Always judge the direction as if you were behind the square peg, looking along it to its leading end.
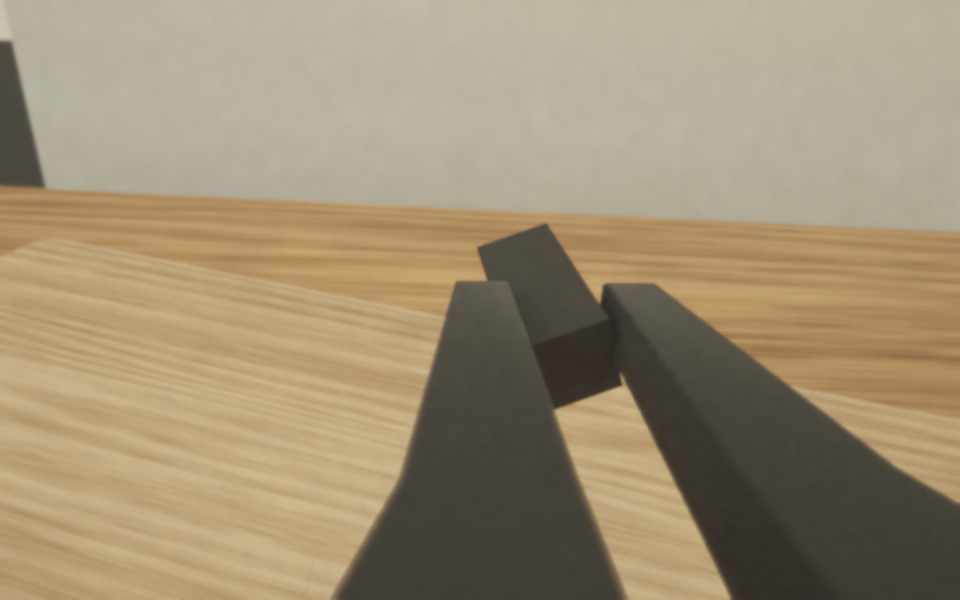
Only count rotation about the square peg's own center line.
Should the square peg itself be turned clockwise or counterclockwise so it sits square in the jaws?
clockwise
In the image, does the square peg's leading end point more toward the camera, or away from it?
away
